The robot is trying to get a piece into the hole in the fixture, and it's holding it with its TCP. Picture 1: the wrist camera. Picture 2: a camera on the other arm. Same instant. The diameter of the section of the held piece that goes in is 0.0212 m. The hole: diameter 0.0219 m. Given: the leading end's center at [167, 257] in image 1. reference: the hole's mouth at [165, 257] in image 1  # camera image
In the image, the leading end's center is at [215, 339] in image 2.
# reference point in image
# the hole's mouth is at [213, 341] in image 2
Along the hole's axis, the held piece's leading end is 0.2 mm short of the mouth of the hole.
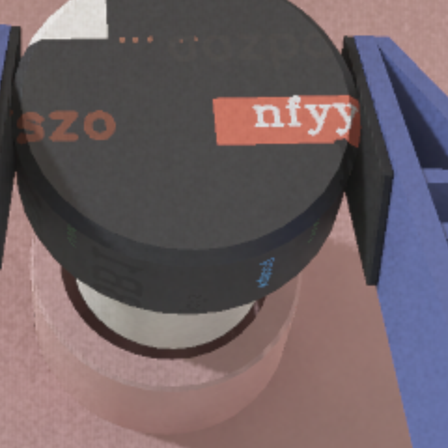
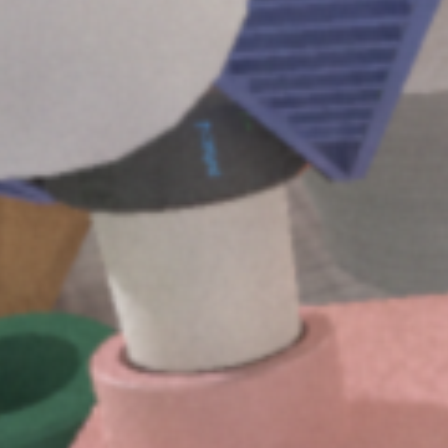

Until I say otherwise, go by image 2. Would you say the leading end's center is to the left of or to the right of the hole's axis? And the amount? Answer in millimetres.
Right, 0.2 mm
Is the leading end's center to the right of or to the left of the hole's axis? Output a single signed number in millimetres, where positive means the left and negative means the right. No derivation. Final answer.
-0.2
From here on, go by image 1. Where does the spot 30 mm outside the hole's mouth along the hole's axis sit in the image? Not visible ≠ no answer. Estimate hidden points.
[180, 104]
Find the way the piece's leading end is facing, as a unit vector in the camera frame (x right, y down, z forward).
[0.03, 0.59, 0.81]
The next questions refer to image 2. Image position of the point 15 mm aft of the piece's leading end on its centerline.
[191, 215]
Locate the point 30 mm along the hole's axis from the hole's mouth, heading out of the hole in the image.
[165, 85]
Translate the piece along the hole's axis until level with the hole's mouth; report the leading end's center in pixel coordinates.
[216, 341]
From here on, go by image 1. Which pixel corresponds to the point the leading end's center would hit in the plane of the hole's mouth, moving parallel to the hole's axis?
[167, 258]
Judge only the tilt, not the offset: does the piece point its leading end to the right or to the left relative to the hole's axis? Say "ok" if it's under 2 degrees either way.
ok
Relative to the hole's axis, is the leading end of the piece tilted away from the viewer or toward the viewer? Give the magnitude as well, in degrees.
0 degrees
